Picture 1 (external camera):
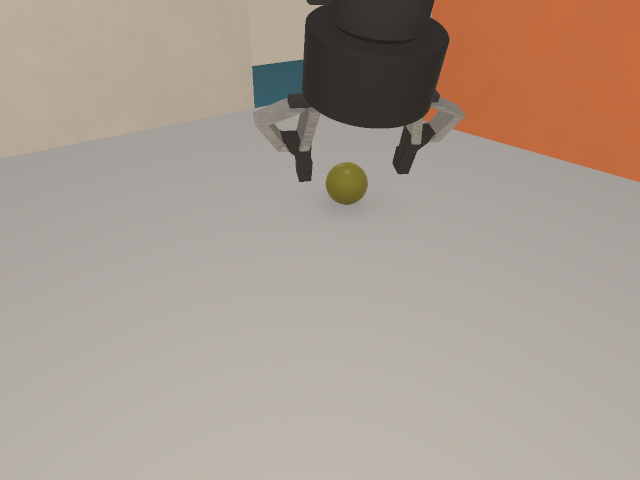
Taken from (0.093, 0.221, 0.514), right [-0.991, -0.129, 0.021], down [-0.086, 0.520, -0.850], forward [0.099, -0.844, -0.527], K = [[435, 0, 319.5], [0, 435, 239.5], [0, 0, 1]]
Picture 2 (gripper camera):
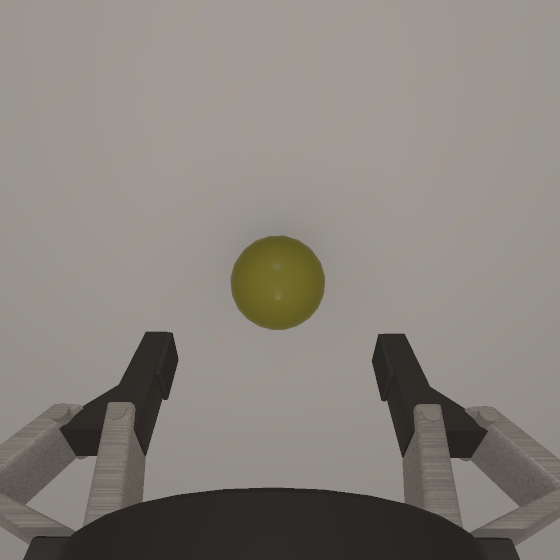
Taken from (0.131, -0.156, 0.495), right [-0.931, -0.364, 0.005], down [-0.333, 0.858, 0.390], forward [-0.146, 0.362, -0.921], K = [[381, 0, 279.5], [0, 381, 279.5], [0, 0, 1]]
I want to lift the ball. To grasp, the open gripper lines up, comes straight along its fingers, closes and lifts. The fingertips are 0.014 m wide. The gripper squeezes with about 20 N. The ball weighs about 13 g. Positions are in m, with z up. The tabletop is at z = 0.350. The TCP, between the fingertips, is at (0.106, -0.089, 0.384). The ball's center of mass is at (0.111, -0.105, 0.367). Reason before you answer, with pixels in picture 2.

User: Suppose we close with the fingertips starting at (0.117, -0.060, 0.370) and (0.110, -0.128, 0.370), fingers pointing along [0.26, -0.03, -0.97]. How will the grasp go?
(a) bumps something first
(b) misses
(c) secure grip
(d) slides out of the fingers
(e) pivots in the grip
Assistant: Open fingertips: (222, 375) and (303, 227)
Their height above the table: 0.020 m
Way in: clear.
The fingers overlap it by 0.015 m from their tips.
Width at the pads: 0.033 m
Once gripped, the pads press on it about 10° from head-on.
Weight: about 13 g
Center of mass: (277, 282)
The pads can hold that.
Answer: c
